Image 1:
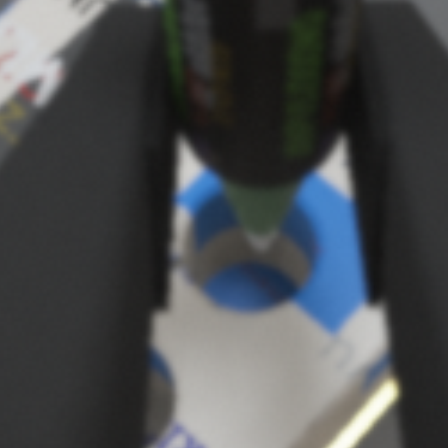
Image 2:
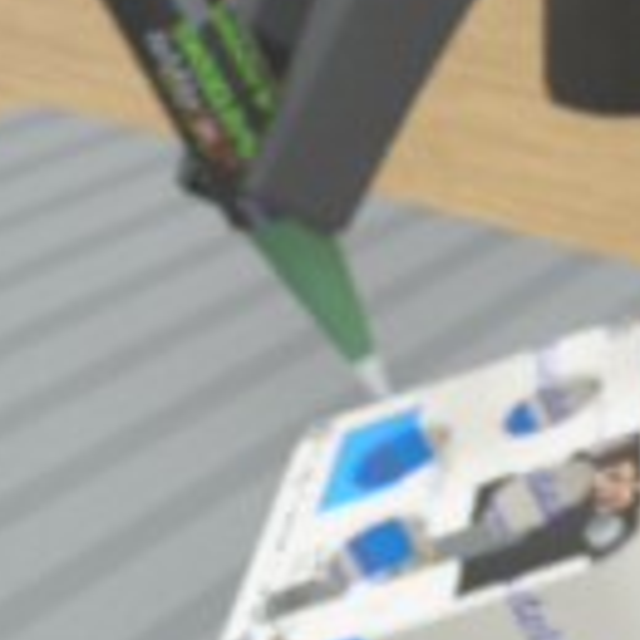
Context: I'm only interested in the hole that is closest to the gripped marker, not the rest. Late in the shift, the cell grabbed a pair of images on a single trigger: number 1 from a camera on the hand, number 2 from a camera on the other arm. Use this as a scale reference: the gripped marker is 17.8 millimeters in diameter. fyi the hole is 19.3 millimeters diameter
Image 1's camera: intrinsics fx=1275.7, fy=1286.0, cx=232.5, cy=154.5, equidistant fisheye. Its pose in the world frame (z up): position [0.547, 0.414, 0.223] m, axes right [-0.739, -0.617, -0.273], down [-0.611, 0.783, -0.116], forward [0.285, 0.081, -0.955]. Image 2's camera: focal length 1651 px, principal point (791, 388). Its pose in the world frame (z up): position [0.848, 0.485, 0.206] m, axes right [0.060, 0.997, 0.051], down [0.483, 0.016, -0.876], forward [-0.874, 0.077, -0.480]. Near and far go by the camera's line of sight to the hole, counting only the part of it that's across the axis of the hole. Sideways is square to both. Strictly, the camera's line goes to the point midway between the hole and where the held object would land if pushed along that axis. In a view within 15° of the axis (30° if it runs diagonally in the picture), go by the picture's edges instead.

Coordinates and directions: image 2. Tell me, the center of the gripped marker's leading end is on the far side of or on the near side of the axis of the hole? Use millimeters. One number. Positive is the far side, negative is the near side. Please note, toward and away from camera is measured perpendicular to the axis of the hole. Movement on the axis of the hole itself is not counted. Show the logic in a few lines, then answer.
Image 2: leading end at (387, 402), hole at (399, 453)
Image 1: leading end at (261, 245), hole at (250, 245)
Let g be the gap along the axis, d the offset away from image 2's camera, and s the offset to the right in image 2
s ≈ 2.4 mm
In image 2 it looks 9.0 mm out along the axis: 0.91 g + 0.42 d = 9.0
In image 1 it looks 1.5 mm across the axis (right is positive): 0.93 d - 0.37 s = 1.5
Solving: g = 8.7 mm, d = 2.6 mm
Answer: +2.6
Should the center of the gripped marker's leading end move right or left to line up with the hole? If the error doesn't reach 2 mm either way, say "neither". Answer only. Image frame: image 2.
Left
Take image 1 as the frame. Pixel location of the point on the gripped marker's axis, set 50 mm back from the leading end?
(262, 71)
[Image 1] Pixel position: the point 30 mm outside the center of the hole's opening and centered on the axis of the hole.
(248, 159)
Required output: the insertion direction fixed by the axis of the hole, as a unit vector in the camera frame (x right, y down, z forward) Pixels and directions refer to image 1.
[0.02, 0.40, 0.91]
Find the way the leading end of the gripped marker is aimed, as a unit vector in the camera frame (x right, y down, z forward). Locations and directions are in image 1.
[0.02, 0.40, 0.91]
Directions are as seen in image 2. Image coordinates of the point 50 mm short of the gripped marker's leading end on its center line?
(252, 158)
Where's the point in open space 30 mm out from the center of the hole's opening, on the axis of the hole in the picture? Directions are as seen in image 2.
(322, 314)
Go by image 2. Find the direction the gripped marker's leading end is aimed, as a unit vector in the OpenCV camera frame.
[0.33, 0.82, 0.47]
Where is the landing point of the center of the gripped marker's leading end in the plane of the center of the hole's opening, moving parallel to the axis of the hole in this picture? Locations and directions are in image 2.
(409, 441)
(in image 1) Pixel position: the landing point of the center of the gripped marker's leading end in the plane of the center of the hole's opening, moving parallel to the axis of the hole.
(261, 266)
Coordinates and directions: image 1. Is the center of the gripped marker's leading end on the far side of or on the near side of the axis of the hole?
Near side
